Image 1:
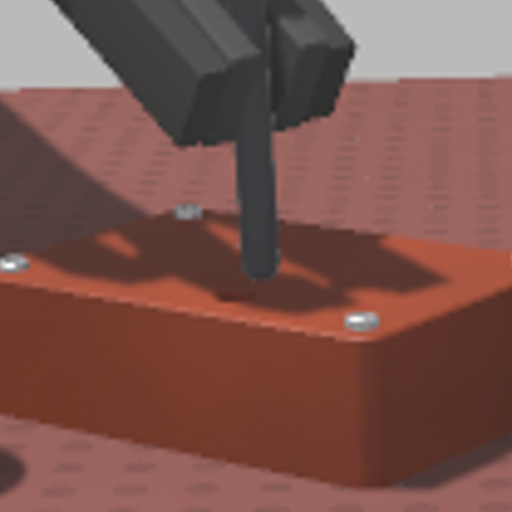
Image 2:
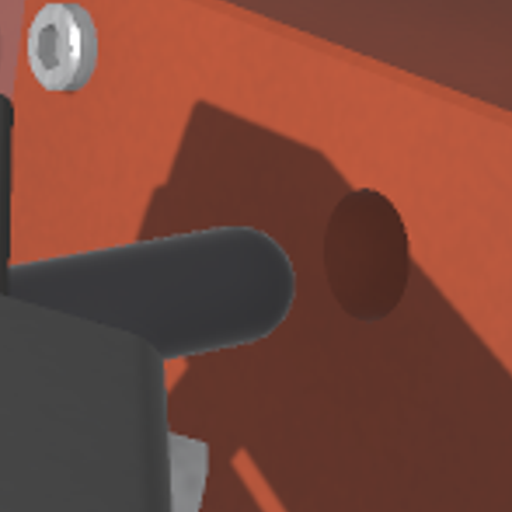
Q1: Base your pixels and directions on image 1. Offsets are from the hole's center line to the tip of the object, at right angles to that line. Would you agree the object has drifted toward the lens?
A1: Yes
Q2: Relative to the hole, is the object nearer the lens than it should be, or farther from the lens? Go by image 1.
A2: Nearer
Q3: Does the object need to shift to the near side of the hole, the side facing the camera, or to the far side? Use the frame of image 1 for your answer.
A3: far
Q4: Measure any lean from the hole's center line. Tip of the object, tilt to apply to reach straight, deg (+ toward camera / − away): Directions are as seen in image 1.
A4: -6°
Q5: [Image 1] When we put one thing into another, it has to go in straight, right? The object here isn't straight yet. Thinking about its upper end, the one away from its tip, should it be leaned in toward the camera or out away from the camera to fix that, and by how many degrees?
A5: In toward the camera, 6 degrees.
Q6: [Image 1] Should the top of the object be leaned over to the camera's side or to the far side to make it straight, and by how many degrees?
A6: To the camera's side, 6 degrees.
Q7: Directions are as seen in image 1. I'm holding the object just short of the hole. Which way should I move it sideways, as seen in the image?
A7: Left.
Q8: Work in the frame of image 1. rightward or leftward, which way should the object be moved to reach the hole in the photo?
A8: leftward
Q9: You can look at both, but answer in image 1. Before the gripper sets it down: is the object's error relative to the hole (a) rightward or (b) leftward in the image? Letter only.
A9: a
